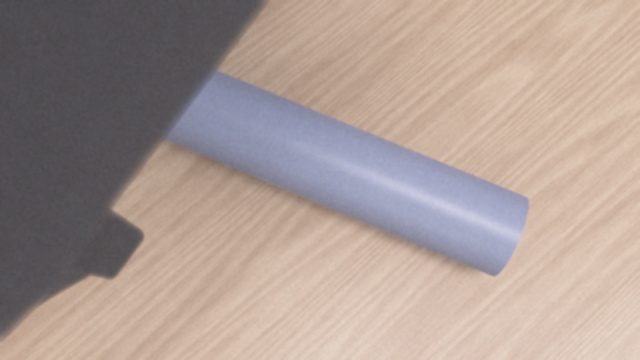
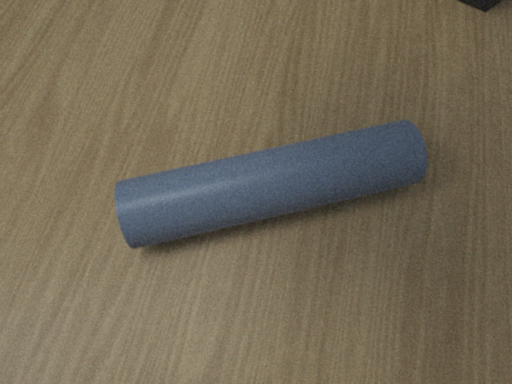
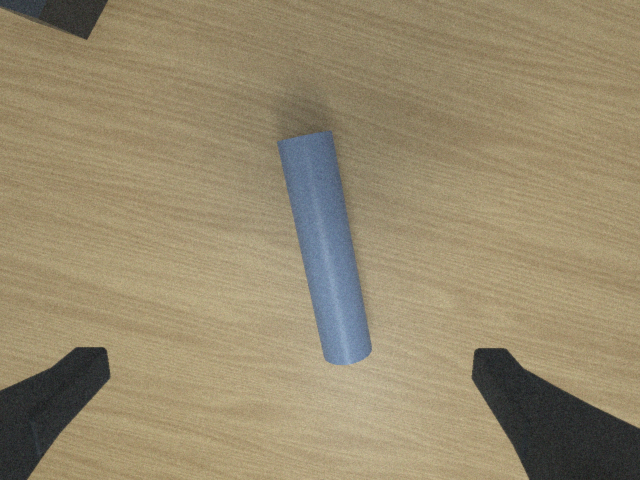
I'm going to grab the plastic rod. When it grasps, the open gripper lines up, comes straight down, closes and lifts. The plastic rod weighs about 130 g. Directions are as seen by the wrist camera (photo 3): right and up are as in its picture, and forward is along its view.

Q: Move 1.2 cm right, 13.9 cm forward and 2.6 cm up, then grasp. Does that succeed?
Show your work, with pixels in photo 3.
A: Open fingertips: (244, 254) and (406, 254)
Their height above the table: 3.2 cm
Way in: clear.
The fingers overlap it by 0.3 cm from their tips.
They meet a corner or a slope.
That's too steep for friction to hold.
Answer: No.

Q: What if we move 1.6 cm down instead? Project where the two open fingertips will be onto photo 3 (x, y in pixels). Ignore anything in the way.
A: (109, 418) and (472, 420)
